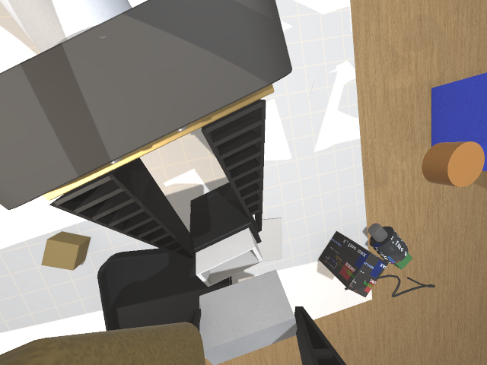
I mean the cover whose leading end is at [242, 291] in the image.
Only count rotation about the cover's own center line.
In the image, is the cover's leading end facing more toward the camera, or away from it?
Away
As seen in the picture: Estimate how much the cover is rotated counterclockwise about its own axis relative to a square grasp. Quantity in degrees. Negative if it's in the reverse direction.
12
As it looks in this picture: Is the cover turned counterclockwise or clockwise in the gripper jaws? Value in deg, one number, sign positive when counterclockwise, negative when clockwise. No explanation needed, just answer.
12
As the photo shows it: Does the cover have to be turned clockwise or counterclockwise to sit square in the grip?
Clockwise
